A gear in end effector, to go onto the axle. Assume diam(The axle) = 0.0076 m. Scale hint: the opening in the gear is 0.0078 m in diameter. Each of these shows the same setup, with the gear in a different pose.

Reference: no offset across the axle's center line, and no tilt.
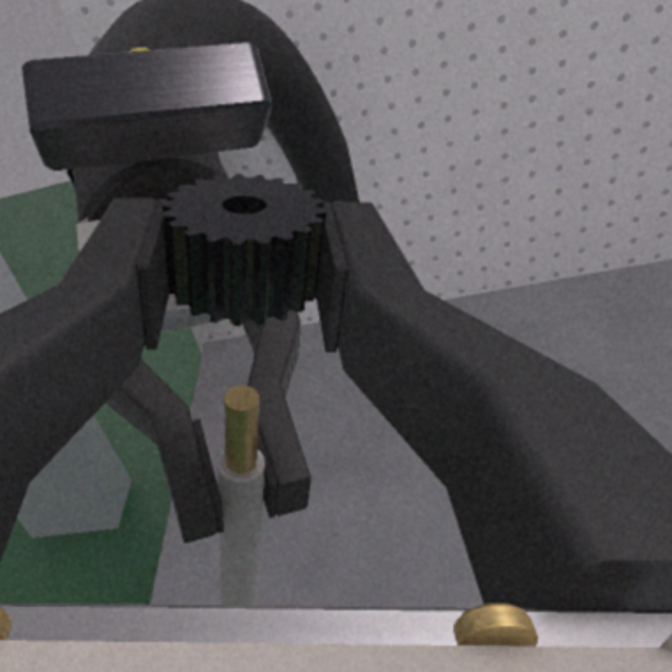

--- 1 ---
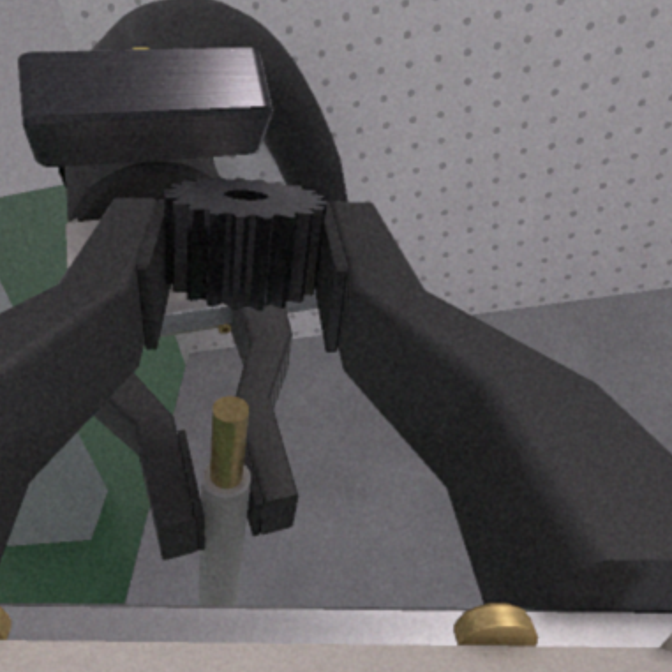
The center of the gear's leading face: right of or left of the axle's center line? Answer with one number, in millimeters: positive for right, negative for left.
0.2
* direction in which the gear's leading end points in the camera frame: [-0.06, 0.92, 0.39]

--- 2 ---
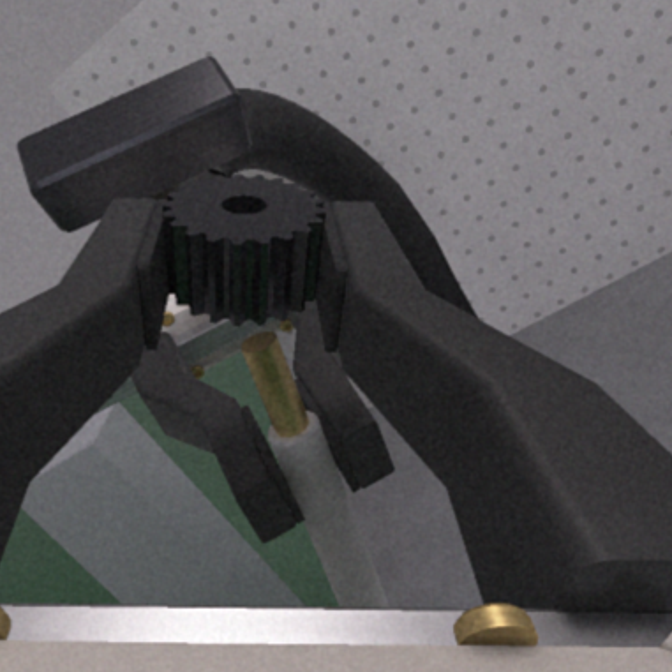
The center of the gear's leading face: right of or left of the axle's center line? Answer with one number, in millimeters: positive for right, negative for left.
1.5
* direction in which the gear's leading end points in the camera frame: [-0.02, 0.84, 0.55]

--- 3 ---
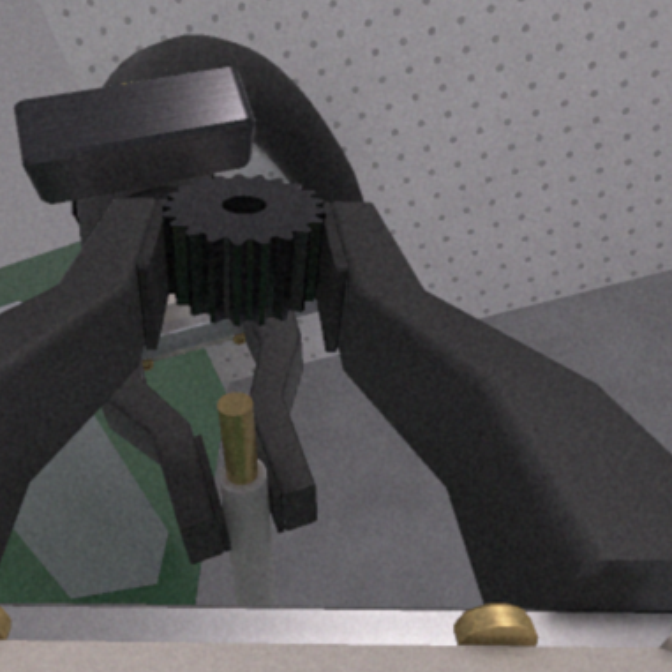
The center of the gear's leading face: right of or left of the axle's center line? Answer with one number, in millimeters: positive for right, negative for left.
4.0
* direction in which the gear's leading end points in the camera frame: [-0.02, 0.84, 0.55]

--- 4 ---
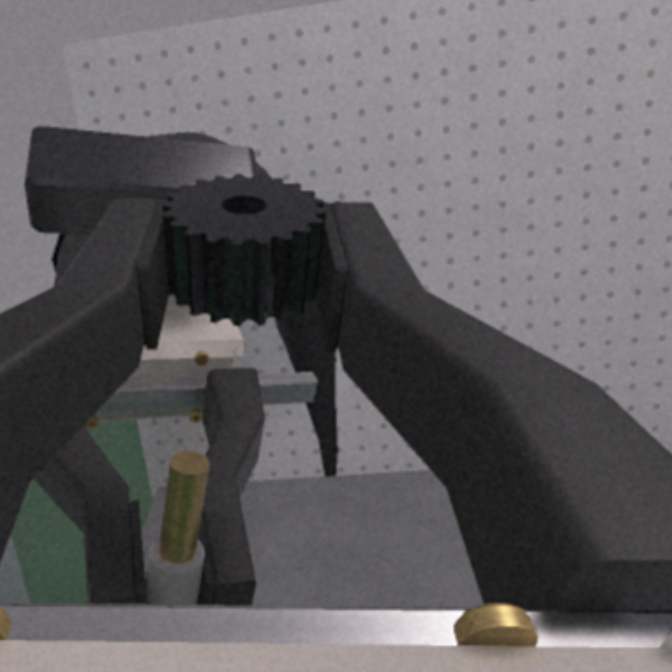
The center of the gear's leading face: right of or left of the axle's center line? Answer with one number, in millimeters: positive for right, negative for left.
4.8
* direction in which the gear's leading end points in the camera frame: [-0.02, 0.84, 0.55]
